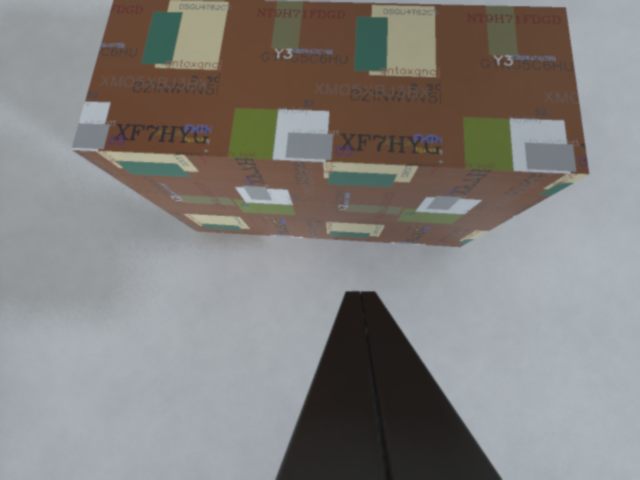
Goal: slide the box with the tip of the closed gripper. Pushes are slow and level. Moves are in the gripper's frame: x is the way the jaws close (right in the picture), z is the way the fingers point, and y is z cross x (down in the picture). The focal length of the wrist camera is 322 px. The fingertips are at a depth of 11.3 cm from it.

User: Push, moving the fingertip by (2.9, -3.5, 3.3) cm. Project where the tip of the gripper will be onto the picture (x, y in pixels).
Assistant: (432, 171)

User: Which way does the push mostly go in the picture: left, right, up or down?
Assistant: up

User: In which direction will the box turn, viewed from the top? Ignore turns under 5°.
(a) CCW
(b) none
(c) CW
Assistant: a
